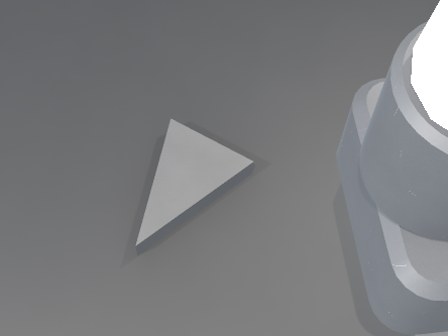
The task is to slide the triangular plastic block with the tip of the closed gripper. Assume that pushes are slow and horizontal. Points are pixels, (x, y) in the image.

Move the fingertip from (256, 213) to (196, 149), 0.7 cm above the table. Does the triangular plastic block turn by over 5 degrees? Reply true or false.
true
